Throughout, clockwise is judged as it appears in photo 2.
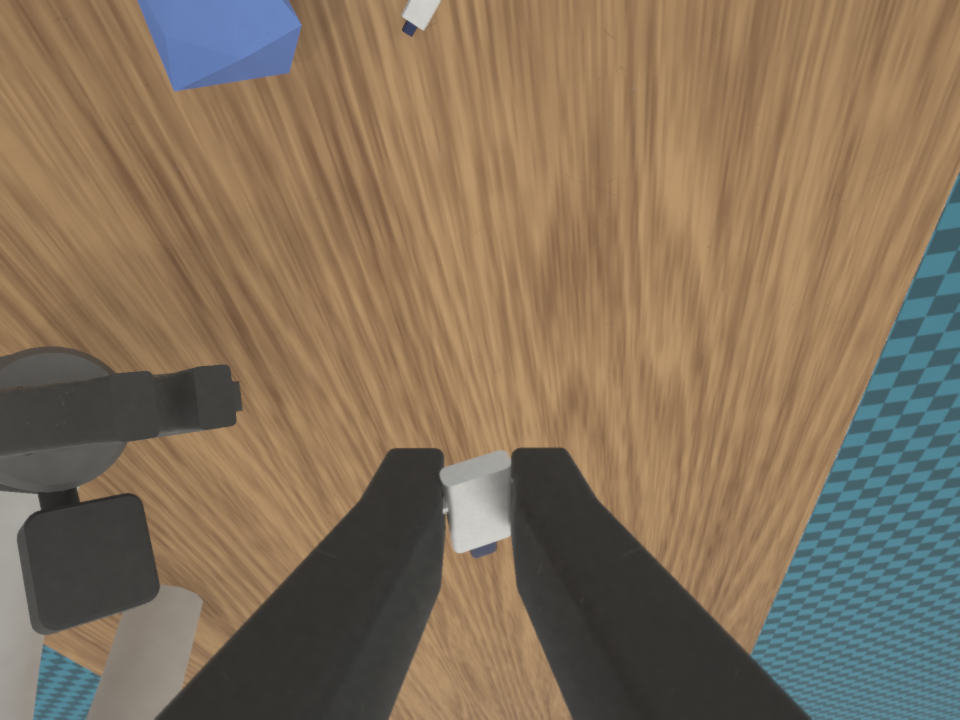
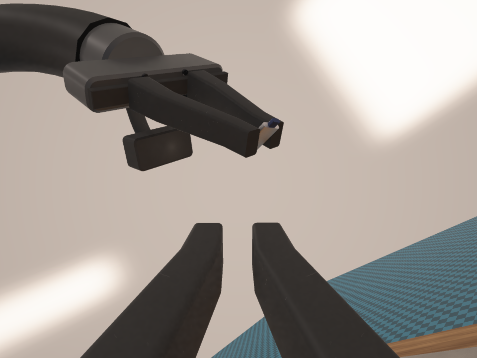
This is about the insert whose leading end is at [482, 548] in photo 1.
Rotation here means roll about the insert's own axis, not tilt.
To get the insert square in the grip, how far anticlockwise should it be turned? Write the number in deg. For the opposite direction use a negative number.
+19
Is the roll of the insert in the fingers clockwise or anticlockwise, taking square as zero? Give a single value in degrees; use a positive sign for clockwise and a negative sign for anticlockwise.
+19
